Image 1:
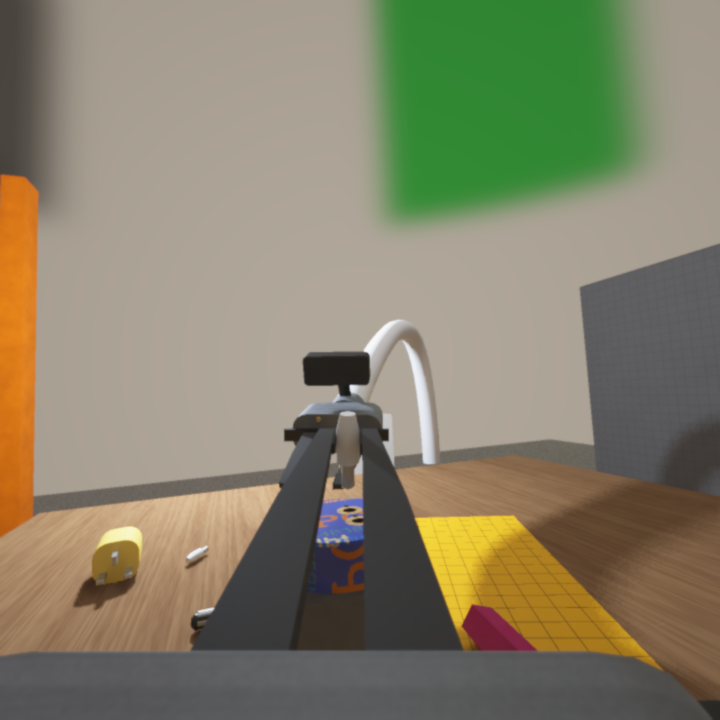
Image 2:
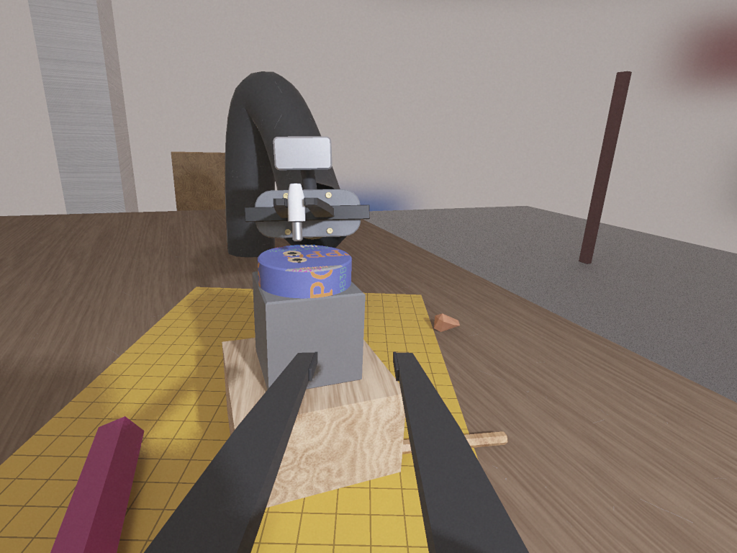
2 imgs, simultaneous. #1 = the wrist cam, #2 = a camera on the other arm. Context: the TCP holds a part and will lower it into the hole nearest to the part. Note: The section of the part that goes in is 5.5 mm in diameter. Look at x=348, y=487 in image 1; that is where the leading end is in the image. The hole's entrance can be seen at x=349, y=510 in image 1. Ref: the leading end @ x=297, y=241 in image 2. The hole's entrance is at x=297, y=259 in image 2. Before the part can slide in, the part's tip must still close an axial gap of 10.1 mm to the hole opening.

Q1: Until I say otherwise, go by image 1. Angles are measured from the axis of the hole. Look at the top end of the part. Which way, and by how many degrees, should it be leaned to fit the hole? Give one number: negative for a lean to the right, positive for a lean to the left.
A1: +2°
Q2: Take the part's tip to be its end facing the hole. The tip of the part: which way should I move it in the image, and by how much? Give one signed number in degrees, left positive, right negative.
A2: -2°
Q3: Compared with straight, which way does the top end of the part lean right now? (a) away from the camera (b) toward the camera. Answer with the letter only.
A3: b
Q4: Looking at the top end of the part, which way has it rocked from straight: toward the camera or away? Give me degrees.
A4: Toward the camera, 13°
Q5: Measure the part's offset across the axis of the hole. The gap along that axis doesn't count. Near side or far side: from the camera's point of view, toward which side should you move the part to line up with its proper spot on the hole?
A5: Far side
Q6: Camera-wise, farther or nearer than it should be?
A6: Nearer
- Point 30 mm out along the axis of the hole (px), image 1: x=346, y=437
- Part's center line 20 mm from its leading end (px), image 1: x=347, y=440
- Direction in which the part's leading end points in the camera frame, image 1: [0.00, 0.99, 0.15]
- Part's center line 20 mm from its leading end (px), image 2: x=296, y=204
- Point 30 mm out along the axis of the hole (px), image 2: x=296, y=206
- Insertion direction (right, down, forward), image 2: [-0.04, 0.95, 0.32]
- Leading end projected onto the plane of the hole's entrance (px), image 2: x=297, y=258
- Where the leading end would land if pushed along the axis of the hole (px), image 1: x=349, y=512
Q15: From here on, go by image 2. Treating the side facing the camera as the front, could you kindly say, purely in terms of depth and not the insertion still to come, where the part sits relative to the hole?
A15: Behind it
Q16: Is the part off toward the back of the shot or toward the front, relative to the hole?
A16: Toward the back
